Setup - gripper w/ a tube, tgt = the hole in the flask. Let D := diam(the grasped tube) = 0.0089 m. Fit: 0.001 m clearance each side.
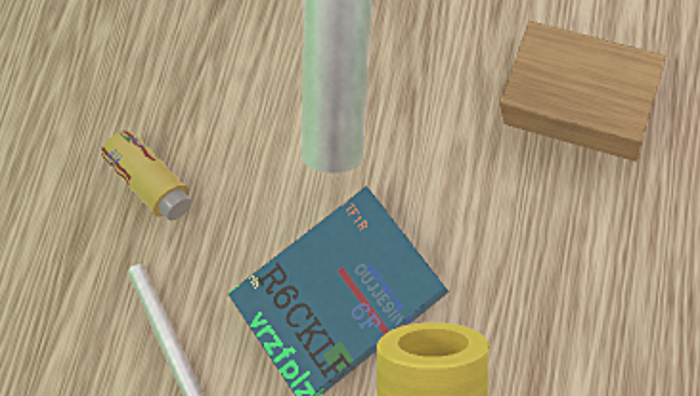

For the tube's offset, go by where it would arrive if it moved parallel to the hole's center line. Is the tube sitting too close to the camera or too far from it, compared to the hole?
Too close
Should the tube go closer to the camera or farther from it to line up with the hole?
Farther
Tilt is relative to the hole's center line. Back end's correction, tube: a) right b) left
b
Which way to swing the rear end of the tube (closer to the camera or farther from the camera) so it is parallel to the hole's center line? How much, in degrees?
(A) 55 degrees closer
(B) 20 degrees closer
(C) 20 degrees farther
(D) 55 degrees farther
C
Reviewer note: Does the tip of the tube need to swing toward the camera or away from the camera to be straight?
The tip needs to swing 20° toward the camera.
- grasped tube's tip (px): x=332, y=156
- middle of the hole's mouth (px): x=433, y=342
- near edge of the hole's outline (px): x=435, y=356
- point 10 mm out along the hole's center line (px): x=434, y=279
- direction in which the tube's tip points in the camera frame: [-0.11, 0.87, 0.47]
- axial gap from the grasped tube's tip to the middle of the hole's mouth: 29.3 mm
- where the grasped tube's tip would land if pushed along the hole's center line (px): x=334, y=348
